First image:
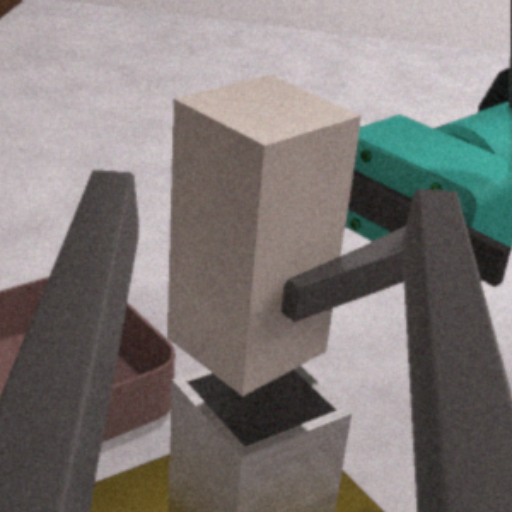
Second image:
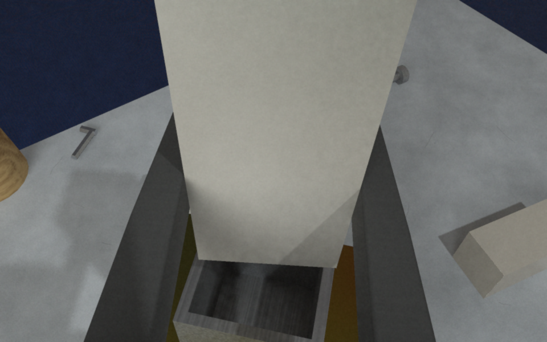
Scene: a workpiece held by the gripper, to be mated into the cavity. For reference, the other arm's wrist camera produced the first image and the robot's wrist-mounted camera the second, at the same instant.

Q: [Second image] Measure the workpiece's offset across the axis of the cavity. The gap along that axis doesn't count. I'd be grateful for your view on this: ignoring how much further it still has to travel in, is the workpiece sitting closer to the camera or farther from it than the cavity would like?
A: farther
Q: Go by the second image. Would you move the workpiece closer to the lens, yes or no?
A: Yes
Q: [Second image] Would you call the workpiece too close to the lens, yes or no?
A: No
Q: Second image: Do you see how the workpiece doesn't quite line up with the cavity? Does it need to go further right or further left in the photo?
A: It needs to go further left.
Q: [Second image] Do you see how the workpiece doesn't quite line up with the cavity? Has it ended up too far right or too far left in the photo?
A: It's ended up too far right.
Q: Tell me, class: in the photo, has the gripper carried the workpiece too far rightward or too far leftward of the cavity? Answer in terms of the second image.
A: It has carried it too far rightward.
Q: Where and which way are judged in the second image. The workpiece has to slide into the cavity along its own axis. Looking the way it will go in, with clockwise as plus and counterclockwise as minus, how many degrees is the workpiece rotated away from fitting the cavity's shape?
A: -9°
